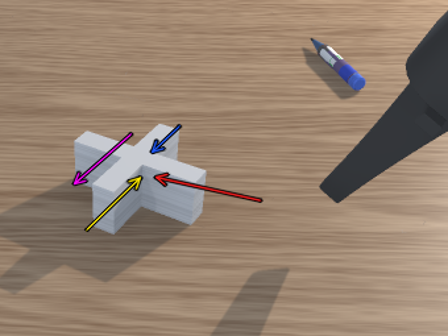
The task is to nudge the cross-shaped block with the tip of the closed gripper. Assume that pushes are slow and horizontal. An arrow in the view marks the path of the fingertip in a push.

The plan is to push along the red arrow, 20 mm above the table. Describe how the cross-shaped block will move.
It slides along with almost no turn.
